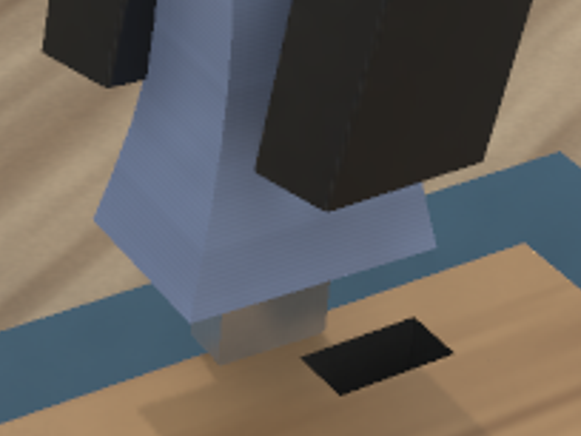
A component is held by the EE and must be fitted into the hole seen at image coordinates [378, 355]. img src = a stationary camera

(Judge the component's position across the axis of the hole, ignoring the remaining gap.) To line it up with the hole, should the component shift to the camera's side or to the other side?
the camera's side

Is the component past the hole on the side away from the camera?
Yes

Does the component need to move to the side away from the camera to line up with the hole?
No

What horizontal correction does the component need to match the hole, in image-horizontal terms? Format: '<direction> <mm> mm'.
right 9 mm

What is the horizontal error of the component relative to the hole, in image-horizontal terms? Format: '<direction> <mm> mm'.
left 9 mm

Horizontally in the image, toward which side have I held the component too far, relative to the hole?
The left.
